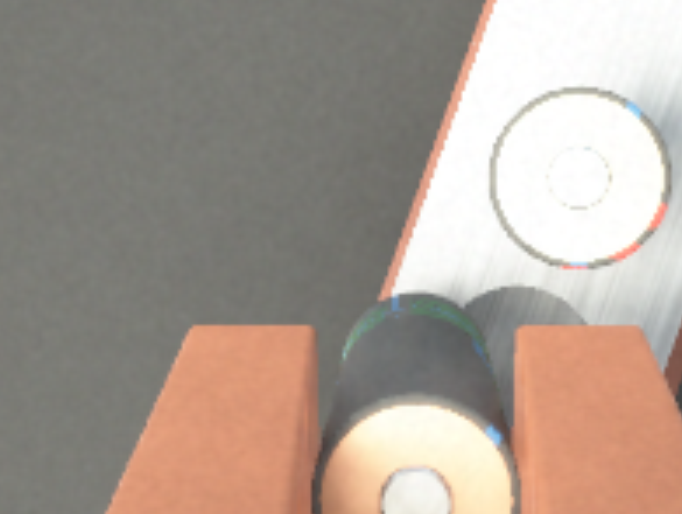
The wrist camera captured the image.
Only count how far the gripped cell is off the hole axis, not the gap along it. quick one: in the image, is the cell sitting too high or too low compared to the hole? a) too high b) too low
a
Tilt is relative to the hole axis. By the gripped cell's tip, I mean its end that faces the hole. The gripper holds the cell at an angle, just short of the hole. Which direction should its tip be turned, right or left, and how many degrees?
Right, 6 degrees
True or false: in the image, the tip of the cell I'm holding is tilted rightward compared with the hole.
False
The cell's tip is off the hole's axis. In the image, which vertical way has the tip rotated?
Up
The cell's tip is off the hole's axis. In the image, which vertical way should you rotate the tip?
Down
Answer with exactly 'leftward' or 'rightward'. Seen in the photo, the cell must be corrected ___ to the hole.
rightward
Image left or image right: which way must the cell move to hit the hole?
Image right
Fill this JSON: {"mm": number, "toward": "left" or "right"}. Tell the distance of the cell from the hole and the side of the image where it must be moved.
{"mm": 9.7, "toward": "right"}
